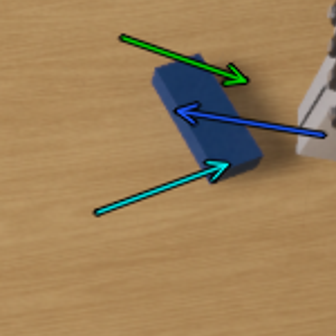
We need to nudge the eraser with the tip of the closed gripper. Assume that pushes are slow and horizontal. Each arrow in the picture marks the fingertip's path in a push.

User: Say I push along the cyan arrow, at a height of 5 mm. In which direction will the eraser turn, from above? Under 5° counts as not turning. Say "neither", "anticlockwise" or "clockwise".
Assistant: anticlockwise
